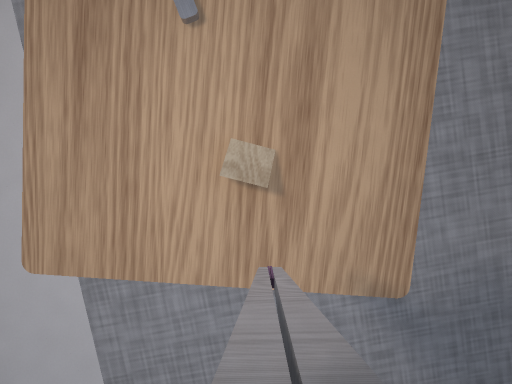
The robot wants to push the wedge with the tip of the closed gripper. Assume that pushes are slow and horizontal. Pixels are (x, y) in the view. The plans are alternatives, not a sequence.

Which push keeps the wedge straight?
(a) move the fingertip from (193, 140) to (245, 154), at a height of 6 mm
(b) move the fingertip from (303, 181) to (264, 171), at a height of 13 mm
(b)
